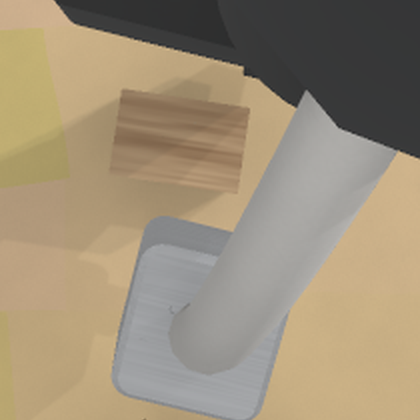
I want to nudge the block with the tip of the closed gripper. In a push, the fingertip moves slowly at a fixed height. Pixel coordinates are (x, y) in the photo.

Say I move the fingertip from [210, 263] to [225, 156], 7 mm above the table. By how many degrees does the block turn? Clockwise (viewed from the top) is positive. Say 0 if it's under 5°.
-34

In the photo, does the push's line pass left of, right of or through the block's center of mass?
Right of it

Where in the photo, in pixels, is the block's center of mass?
[178, 141]
